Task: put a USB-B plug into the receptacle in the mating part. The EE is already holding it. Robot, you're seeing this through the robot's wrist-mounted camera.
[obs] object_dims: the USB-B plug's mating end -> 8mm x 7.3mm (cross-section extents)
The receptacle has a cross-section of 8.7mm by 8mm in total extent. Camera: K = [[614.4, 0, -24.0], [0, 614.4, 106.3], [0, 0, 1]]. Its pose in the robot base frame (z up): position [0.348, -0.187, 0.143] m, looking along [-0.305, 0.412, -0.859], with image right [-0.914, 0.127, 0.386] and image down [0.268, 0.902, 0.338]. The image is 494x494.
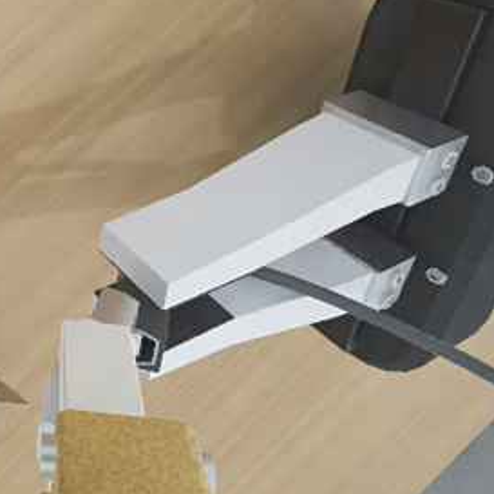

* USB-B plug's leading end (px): (119, 306)
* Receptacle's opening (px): (134, 347)
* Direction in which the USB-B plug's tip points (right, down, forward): [0.44, -0.41, 0.80]
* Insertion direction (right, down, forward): [0.32, -0.43, 0.84]
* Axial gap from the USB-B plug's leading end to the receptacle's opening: 2.0 mm
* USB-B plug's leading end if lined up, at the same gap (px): (133, 354)
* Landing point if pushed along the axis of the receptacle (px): (121, 299)
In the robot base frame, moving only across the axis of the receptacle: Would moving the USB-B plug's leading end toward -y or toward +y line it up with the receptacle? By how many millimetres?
12.5 mm +y
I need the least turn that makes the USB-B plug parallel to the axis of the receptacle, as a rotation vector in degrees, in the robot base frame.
[-1, -7, 1]
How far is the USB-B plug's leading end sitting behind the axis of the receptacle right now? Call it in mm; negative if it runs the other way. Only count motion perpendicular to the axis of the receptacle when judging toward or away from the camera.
-12.1
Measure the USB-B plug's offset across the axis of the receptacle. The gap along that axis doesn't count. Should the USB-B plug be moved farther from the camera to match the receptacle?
Yes
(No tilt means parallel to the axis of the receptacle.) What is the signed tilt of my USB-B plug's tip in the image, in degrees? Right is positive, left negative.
8°
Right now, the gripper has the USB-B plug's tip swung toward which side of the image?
Right
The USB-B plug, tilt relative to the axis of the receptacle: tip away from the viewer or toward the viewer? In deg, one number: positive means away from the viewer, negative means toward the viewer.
0
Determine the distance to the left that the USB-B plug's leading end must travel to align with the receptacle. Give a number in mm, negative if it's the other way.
-4.1
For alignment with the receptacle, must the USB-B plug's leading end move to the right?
Yes
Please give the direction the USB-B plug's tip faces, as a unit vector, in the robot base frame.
[-0.76, 0.02, -0.65]
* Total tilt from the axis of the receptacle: 8°
